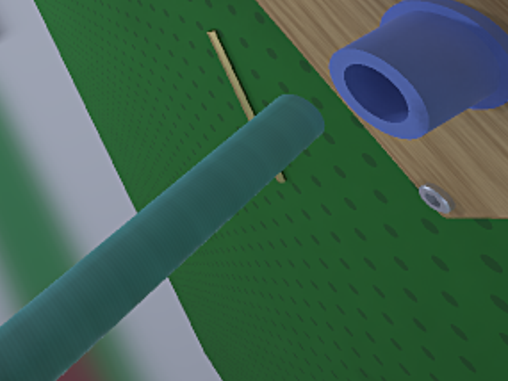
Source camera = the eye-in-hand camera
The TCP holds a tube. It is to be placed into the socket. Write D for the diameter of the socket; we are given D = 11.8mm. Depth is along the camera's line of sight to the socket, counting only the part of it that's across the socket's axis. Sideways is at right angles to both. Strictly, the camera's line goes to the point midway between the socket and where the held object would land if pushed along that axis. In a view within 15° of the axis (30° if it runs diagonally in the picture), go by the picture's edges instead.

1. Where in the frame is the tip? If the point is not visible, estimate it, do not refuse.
[298, 115]
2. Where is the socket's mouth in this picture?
[374, 93]
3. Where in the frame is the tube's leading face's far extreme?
[285, 124]
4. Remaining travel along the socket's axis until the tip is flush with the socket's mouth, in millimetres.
12.3 mm
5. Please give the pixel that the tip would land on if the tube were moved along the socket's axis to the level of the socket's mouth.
[353, 83]
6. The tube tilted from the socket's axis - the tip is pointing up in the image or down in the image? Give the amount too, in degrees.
8 degrees up
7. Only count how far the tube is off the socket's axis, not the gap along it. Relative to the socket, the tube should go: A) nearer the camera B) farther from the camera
A
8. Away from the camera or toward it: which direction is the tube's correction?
Toward the camera.
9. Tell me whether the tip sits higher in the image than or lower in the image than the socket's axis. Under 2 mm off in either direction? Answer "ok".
higher
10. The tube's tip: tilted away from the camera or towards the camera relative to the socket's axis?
away
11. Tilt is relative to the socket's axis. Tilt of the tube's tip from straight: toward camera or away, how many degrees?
Away, 16°
